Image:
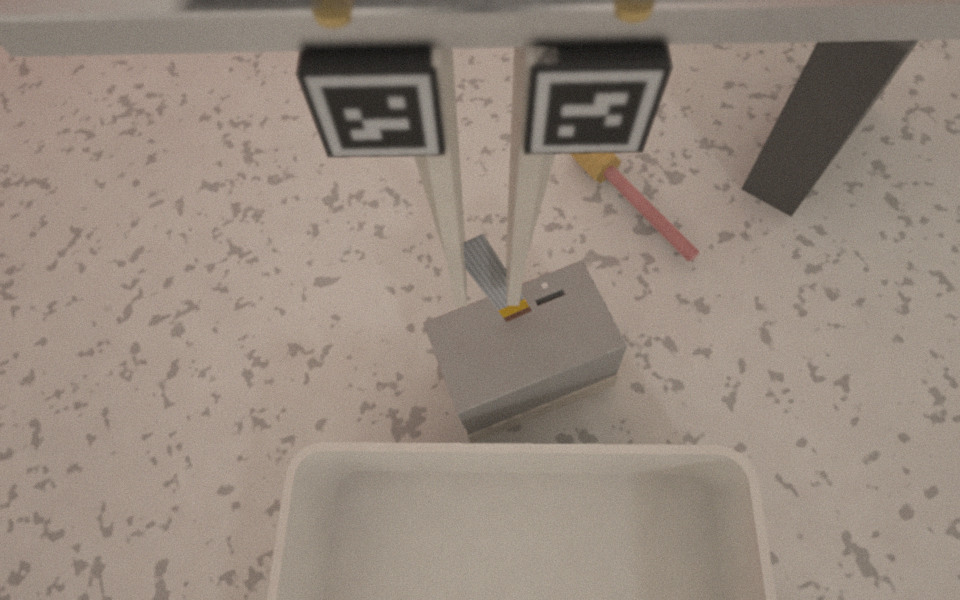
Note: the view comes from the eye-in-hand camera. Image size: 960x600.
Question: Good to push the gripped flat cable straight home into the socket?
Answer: No. Swing the gripped flat cable's tail end 11° right and 2° farther from the camera, pivoting on its lower end. Turn it 2° counterclockwise, as seen from its tail end. Shift the gripped flat cable 9.6 mm right and 6.6 mm farther from the camera. Then slide it straight in.
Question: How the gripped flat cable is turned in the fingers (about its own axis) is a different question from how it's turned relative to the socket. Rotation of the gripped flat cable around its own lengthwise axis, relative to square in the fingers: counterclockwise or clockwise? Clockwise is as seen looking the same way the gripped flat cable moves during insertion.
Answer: counterclockwise
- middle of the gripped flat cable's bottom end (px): [518, 315]
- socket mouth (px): [550, 297]
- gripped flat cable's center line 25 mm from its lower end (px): [496, 284]
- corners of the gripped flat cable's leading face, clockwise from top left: [505, 319], [530, 308], [531, 311], [506, 322]
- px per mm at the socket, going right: 3.3
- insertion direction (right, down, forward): [0.09, 0.40, 0.91]
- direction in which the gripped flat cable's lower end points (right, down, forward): [0.29, 0.35, 0.89]
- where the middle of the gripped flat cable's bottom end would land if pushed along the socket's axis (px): [519, 318]
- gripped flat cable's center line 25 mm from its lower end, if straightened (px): [515, 279]
